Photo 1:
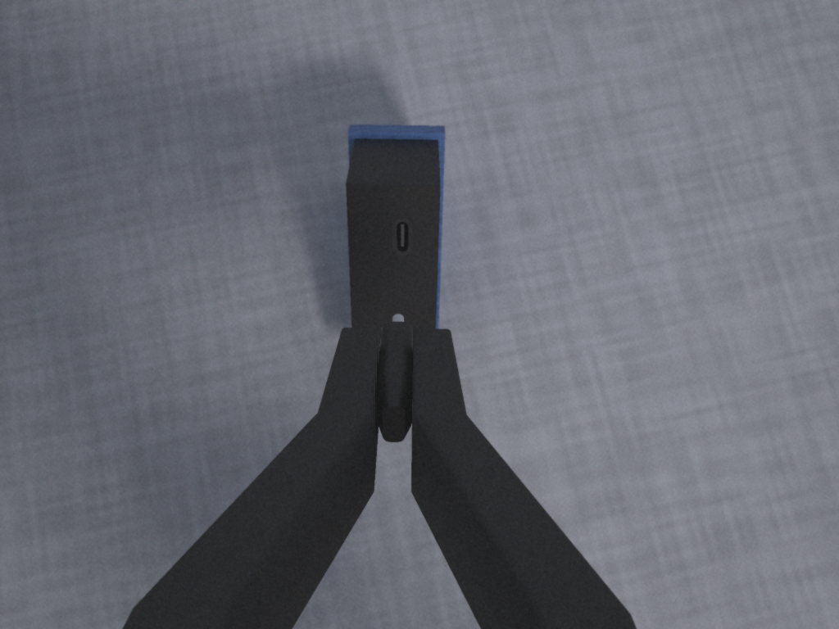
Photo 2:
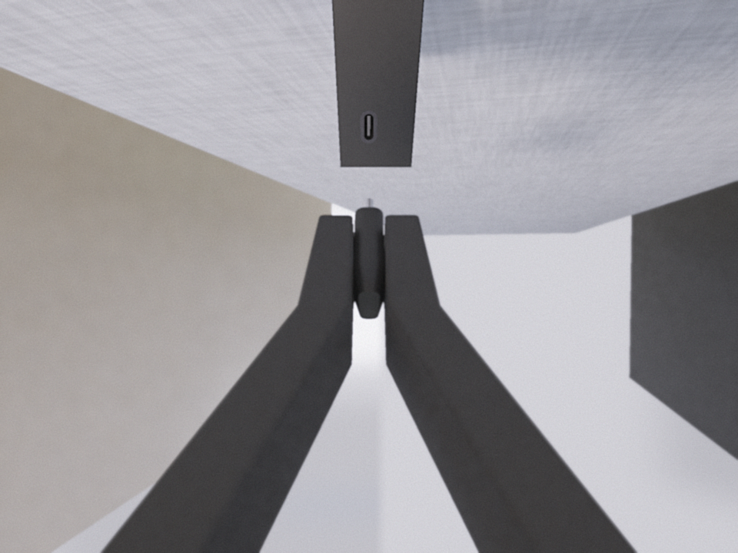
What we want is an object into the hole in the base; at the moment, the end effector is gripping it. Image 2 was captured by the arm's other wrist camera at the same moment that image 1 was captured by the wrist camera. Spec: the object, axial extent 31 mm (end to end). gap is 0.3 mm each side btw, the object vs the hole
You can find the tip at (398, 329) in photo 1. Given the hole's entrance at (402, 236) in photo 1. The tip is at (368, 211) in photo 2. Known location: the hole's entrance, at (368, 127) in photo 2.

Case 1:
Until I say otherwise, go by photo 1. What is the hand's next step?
It's lined up and straight, so slide it straight in.
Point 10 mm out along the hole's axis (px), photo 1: (401, 255)
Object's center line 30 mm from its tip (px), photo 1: (393, 420)
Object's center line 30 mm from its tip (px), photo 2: (369, 301)
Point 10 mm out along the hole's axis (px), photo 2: (368, 143)
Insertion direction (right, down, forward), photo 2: [0.00, -0.72, 0.70]
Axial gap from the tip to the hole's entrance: 43 mm
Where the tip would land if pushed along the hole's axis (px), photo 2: (368, 126)
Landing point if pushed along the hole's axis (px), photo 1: (402, 237)
